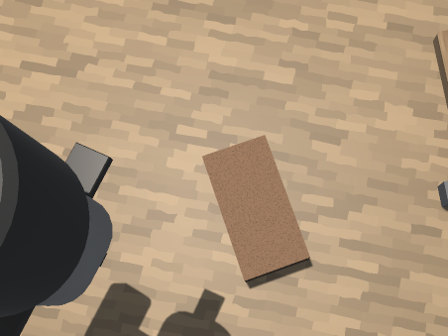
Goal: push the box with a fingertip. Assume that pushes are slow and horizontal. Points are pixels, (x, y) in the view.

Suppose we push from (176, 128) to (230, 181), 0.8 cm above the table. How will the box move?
It slides along with almost no turn.
